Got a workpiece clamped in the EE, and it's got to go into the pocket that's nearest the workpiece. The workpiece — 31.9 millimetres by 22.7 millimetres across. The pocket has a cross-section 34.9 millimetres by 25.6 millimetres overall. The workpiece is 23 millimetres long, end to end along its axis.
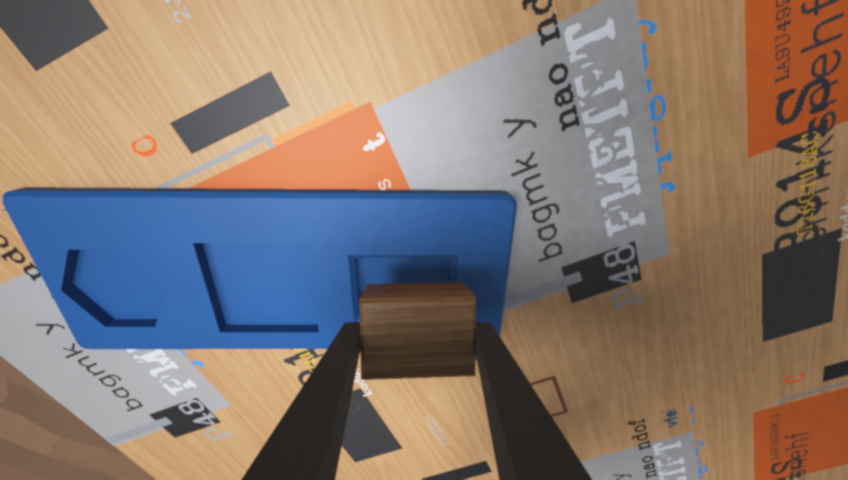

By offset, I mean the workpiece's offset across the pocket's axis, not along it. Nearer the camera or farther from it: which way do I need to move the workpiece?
Nearer the camera.
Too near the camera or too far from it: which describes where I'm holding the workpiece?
Too far from it.
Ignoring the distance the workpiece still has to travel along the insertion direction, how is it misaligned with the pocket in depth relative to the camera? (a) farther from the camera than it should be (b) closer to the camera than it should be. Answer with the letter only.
a
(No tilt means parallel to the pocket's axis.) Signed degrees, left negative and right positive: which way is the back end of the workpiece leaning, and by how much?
+2°
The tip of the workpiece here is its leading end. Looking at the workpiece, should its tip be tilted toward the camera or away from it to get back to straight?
toward
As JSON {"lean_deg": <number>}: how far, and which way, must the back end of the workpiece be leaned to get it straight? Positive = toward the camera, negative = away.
{"lean_deg": -21}
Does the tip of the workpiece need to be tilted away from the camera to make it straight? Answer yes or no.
no
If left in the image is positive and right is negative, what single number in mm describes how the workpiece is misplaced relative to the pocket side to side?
-4.5 mm
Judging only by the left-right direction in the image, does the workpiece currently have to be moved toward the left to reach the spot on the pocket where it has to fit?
Yes
